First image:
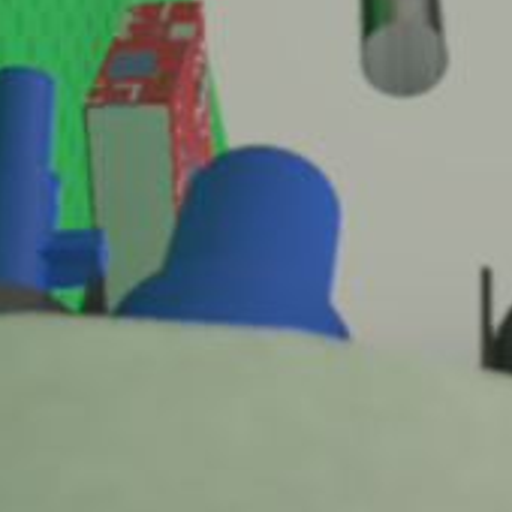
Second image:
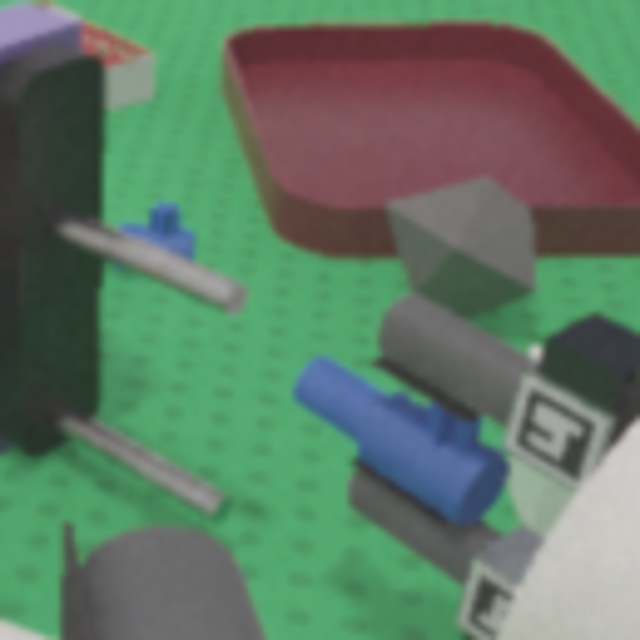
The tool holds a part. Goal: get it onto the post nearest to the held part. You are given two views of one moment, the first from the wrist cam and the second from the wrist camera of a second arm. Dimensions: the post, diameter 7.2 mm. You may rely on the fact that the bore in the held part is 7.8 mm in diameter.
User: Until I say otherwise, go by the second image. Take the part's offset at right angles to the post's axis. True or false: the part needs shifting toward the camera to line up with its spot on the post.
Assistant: True
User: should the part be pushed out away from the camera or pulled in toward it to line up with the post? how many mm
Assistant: pulled in toward the camera, 6.8 mm
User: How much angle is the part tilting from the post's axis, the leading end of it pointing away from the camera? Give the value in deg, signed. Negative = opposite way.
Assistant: 3
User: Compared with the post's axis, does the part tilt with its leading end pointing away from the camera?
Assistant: yes
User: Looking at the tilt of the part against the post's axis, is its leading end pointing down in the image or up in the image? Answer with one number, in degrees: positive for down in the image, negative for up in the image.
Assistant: -7
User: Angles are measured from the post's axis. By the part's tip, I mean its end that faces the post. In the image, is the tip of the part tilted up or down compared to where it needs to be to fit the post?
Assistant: up
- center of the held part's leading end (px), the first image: (261, 213)
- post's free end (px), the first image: (404, 60)
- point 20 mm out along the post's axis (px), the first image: (414, 205)
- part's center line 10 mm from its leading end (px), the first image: (244, 291)
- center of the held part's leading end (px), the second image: (311, 380)
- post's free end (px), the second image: (236, 300)
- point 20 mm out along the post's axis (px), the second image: (317, 336)
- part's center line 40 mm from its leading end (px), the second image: (479, 487)
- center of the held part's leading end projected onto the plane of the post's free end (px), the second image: (235, 344)
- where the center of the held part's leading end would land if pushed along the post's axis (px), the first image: (271, 71)
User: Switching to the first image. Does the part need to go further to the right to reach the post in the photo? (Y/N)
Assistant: Y
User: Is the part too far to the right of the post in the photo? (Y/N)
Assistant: N
